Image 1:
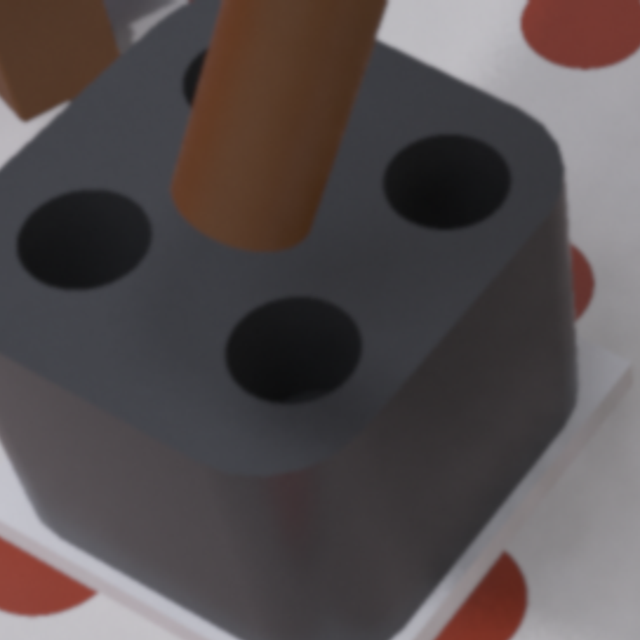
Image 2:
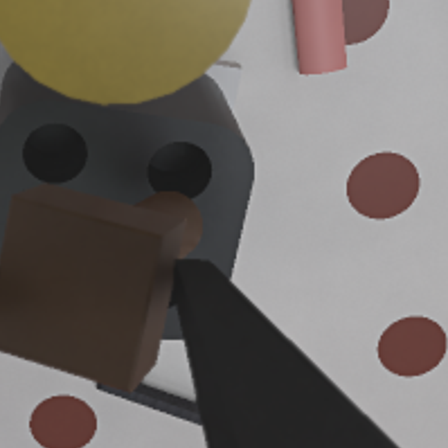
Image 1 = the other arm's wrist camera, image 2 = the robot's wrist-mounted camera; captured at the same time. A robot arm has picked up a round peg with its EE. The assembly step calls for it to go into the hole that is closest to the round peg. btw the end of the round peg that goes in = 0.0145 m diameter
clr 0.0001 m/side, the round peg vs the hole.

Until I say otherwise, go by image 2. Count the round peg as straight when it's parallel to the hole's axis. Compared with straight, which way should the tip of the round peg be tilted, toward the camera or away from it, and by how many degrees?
Toward the camera, 20.6°
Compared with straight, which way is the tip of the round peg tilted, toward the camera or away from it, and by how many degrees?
Away from the camera, 20.6°
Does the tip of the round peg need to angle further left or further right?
Further left
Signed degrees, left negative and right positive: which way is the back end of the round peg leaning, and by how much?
-14.1°
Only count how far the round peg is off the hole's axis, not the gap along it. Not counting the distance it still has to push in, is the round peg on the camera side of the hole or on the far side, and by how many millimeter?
On the far side, 3.7 mm.
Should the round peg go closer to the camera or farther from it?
Closer
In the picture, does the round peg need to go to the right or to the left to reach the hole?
It needs to go to the right.
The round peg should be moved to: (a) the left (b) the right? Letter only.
b
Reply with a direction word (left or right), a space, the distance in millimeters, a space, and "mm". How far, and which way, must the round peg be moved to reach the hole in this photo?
right 5.2 mm
